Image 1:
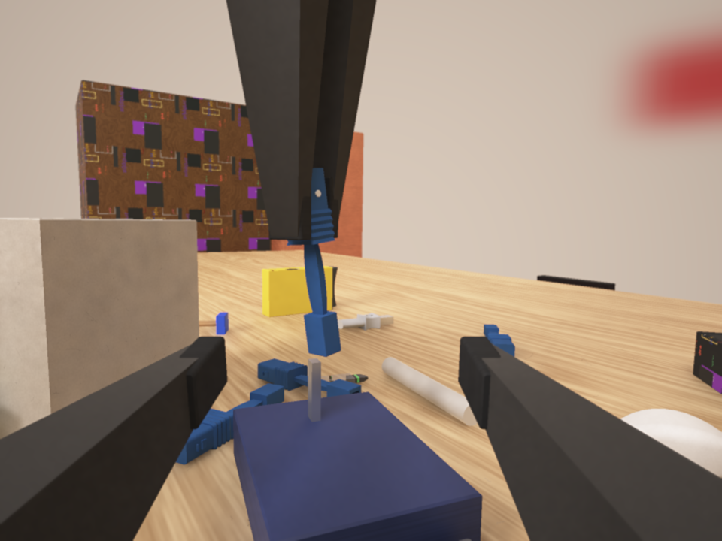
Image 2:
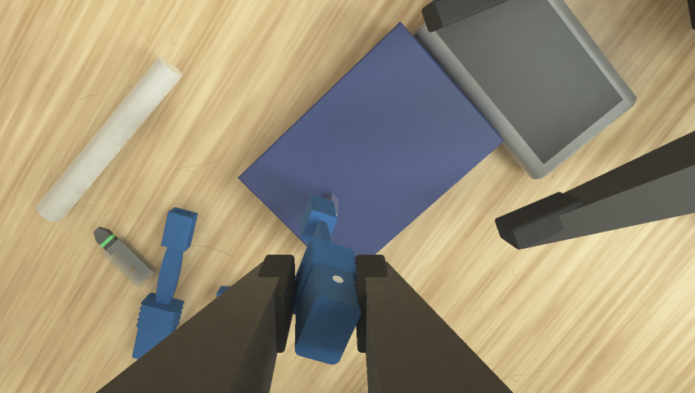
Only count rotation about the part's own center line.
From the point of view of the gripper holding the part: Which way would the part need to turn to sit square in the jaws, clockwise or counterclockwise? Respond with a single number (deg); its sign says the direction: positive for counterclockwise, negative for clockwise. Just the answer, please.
22
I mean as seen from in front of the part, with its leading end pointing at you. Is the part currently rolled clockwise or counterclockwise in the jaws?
counterclockwise
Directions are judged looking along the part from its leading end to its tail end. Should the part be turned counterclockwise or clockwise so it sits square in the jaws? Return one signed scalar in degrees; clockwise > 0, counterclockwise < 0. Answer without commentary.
22
